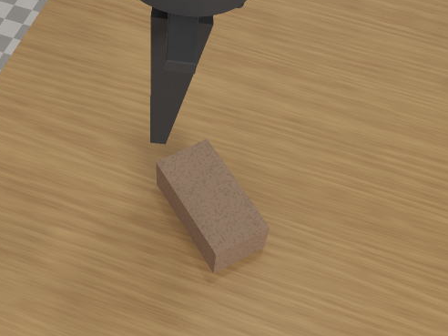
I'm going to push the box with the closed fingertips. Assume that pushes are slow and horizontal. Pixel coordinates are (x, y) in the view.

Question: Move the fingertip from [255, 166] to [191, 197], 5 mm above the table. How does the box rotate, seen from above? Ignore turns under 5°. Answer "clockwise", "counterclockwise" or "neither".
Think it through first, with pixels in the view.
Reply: In the view, it goes mostly left.
The center of mass is at [210, 204]. Projected to the push's height, it's at [209, 211].
The push's line passes above the center of mass.
Pushing left, above the center of mass, turns it counterclockwise.
Answer: counterclockwise
